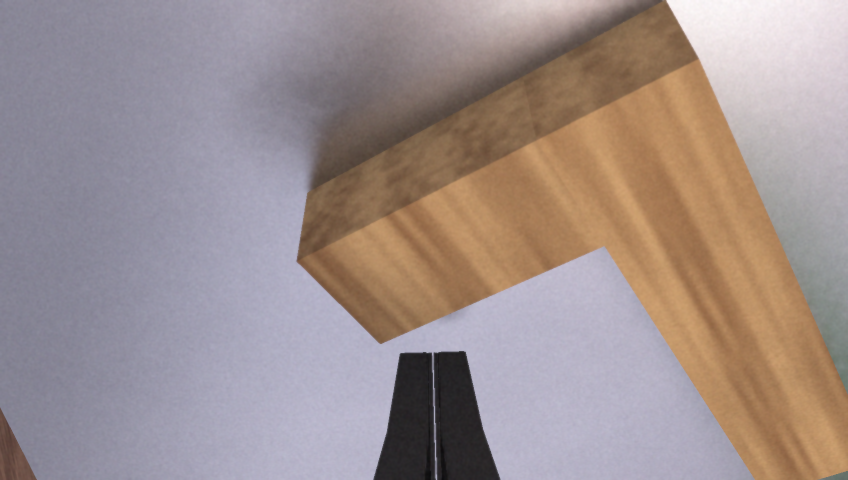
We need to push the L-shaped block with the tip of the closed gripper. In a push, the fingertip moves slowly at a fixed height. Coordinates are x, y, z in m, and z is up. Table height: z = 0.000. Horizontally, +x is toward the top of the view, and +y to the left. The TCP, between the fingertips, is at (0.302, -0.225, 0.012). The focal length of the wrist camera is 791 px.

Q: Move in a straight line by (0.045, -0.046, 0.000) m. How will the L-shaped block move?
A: It slides, and turns clockwise by about 25° (seen from above).

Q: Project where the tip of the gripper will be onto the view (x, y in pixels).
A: (738, 186)

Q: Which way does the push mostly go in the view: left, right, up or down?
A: right

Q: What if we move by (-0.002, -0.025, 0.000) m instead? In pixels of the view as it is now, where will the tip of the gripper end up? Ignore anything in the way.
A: (562, 384)

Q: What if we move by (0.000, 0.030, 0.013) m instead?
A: (264, 438)
